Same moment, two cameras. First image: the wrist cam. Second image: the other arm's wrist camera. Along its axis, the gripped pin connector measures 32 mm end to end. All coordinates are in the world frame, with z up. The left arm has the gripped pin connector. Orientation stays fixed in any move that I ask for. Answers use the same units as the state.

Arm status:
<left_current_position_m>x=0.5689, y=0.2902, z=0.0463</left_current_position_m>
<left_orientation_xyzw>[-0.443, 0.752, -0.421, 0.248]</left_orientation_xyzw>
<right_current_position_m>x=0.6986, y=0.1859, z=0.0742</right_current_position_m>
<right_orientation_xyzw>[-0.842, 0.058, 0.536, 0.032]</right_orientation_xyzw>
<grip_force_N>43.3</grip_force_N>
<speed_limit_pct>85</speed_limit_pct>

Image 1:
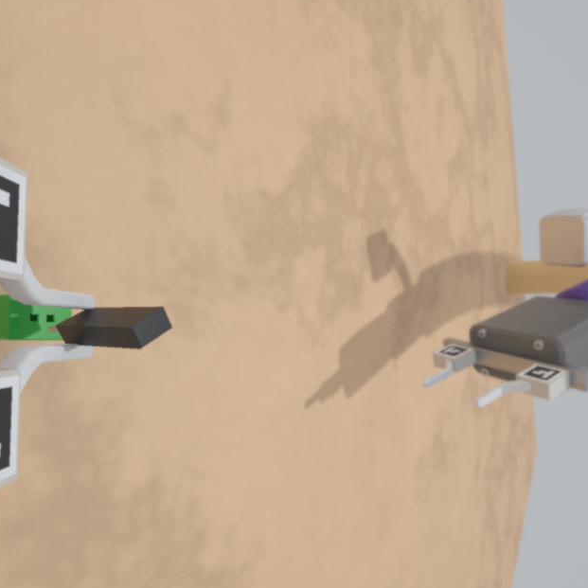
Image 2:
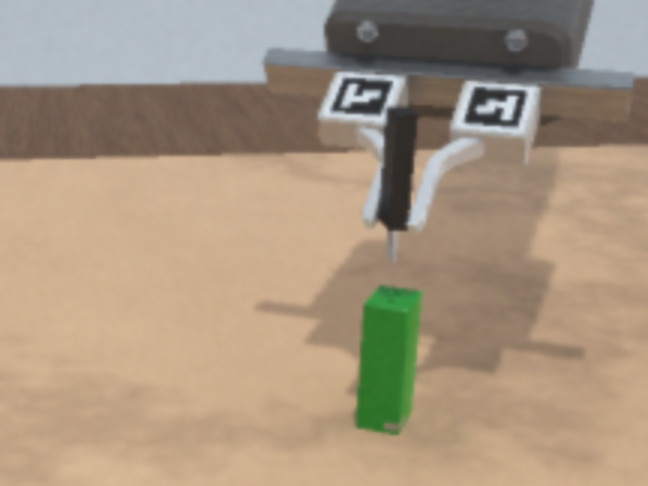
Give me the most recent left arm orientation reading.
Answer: [-0.443, 0.752, -0.421, 0.248]

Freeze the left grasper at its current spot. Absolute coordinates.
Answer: x=0.5689, y=0.2902, z=0.0463
